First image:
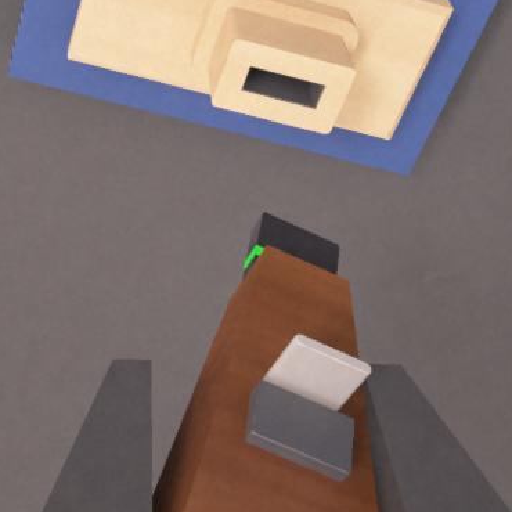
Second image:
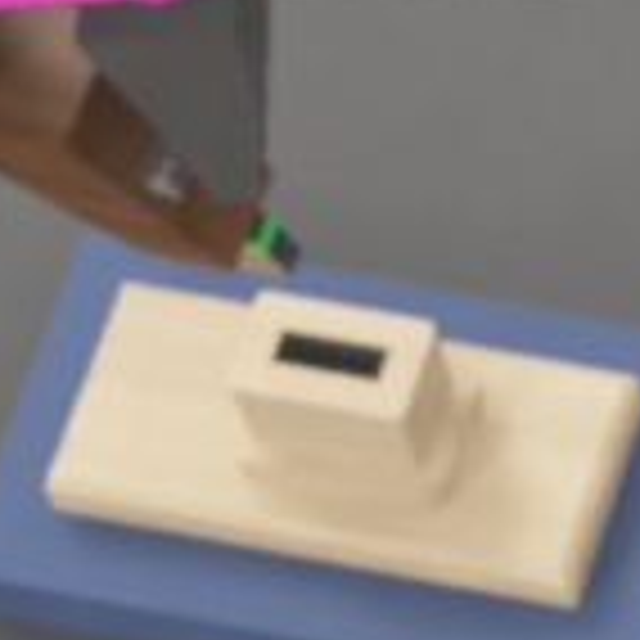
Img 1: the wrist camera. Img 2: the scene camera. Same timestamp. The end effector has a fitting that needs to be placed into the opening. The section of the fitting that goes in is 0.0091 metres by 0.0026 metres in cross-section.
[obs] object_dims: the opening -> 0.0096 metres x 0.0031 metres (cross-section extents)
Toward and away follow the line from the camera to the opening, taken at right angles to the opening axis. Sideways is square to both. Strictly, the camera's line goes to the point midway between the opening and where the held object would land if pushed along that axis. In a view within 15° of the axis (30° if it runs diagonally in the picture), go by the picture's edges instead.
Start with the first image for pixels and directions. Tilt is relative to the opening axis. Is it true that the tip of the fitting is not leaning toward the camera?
No

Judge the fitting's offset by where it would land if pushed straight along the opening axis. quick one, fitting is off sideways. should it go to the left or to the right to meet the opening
to the right

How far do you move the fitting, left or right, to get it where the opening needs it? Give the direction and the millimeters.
2 mm right

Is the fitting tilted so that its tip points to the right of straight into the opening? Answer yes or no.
yes

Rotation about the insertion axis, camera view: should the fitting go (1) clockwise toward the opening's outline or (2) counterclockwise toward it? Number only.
2

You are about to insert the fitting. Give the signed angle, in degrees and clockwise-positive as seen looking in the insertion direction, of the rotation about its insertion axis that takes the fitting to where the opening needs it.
-6°

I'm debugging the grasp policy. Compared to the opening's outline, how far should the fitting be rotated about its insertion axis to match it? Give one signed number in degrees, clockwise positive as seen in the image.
-6°

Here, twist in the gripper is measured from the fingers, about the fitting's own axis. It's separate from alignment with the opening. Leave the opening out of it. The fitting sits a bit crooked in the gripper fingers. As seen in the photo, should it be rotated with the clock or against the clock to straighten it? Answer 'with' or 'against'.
against

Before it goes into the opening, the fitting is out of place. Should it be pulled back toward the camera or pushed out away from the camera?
Pulled back

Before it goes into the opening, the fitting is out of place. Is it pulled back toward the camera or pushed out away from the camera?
Pushed out

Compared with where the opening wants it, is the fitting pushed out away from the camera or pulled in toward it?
Pushed out
